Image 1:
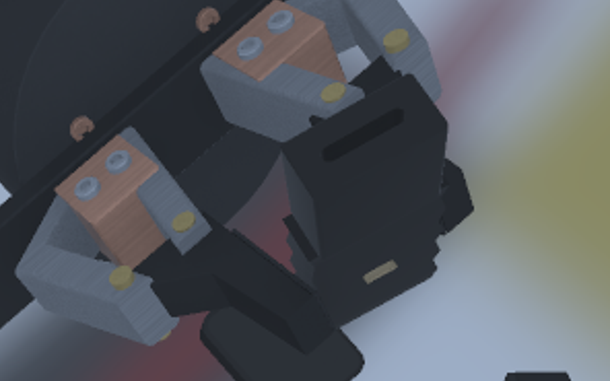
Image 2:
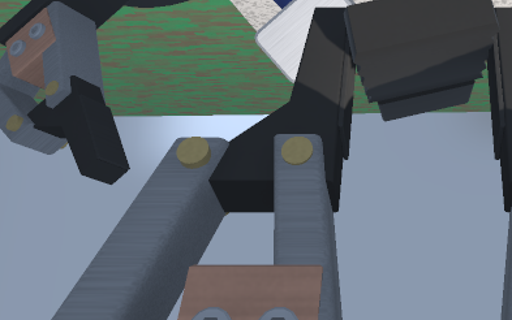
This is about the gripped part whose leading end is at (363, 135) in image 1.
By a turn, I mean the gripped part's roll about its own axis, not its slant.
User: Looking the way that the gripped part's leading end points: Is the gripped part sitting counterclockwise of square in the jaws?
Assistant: yes
